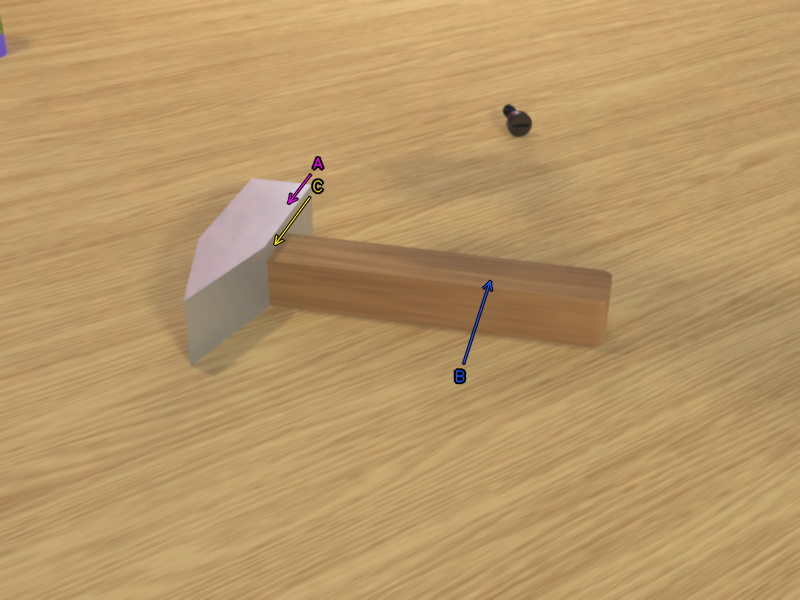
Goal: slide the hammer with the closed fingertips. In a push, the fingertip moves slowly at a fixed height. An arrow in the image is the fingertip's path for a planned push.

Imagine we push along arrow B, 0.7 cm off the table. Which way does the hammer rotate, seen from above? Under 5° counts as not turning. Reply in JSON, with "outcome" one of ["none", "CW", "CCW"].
{"outcome": "CCW"}
